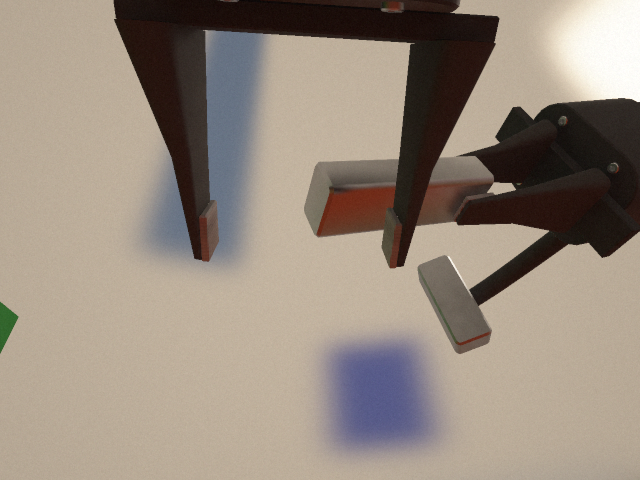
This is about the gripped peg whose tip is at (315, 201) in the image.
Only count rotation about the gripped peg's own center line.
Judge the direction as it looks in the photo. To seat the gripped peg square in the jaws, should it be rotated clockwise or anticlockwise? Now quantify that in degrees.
3° clockwise
